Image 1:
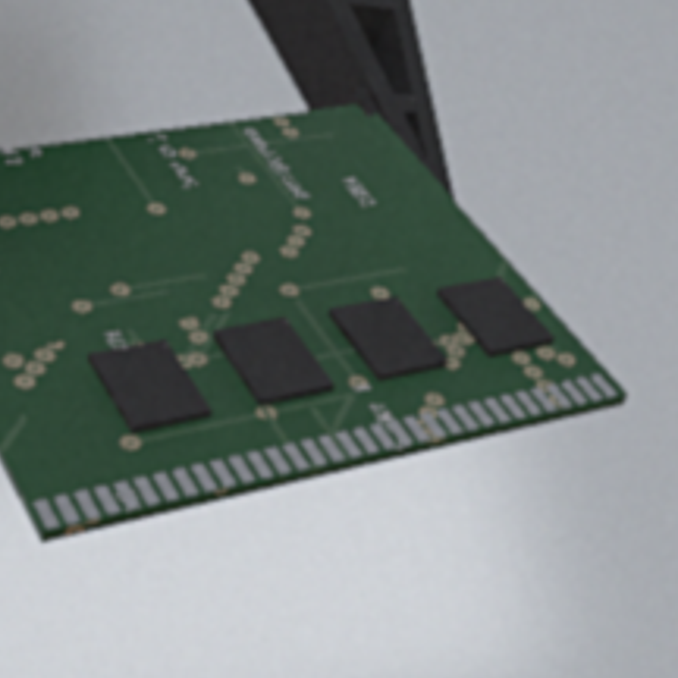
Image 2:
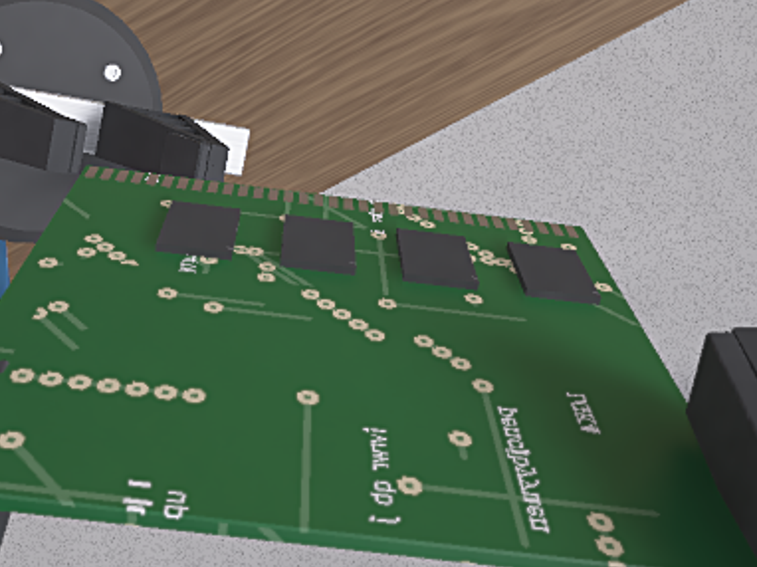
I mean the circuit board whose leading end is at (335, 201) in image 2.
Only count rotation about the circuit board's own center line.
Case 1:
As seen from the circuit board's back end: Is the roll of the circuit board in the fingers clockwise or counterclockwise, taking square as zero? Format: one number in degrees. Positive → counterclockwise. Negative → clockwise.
-10.6
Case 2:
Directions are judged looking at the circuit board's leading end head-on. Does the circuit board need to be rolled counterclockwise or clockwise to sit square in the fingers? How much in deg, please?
10.6 deg clockwise
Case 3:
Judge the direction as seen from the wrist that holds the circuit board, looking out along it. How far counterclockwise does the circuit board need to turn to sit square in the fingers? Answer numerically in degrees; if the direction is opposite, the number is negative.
10.6
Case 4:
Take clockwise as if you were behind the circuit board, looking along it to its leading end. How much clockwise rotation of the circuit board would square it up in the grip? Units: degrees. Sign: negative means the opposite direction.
-10.6
